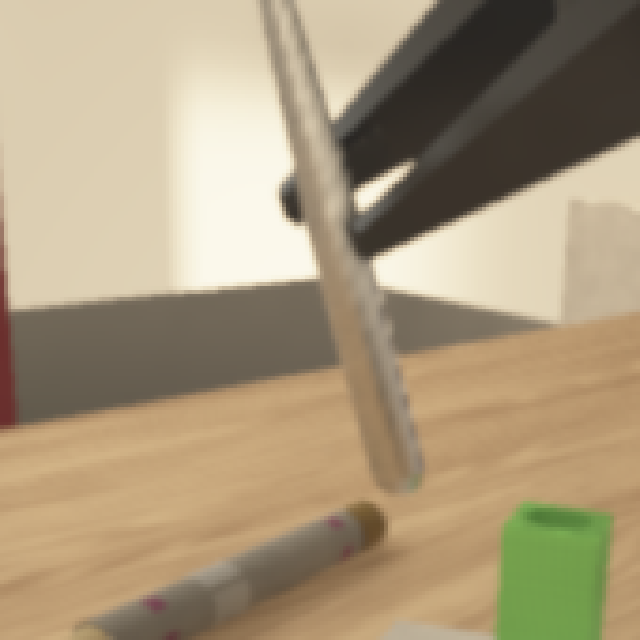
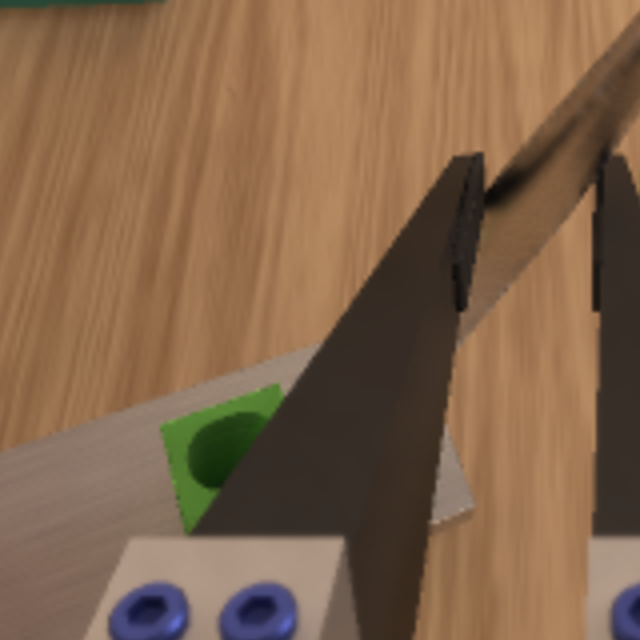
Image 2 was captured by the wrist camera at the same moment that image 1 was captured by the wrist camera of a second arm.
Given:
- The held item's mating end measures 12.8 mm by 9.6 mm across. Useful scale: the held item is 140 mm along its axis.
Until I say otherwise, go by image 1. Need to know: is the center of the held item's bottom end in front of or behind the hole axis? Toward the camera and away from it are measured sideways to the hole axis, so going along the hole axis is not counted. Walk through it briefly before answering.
Image 1: lower end at (403, 491), hole at (559, 518)
Image 2: lower end at (411, 352), hole at (233, 450)
Let g be the gap along the axis, d the offset away from image 1's camera, and s the offset to the right in image 1
s ≈ -33.7 mm
In image 1 it looks 3.0 mm out along the axis: 0.95 g + 0.32 d + 0.02 s = 3.0
In image 2 it looks 5.0 mm out along the axis: 0.28 g - 0.93 d - 0.24 s = 5.0
Solving: g = 2.5 mm, d = 4.1 mm
=> Behind
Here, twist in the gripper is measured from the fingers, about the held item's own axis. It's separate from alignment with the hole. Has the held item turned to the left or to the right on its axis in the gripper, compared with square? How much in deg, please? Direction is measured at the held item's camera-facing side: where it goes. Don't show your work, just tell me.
Right, 3 degrees
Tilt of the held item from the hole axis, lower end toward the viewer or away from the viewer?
Toward
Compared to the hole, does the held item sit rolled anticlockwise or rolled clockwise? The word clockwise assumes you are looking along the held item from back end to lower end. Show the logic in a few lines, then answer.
Across its lower end, its midline runs from (394, 495) to (412, 487)
Matched to the hole, that would run from (399, 495) to (408, 488)
So it's rolled about 24° clockwise
=> Clockwise
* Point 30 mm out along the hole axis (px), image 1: (570, 381)
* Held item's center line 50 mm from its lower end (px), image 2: (518, 215)
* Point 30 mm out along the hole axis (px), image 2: (217, 395)
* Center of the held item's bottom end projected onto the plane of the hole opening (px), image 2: (411, 357)
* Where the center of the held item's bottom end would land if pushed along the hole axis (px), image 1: (403, 502)
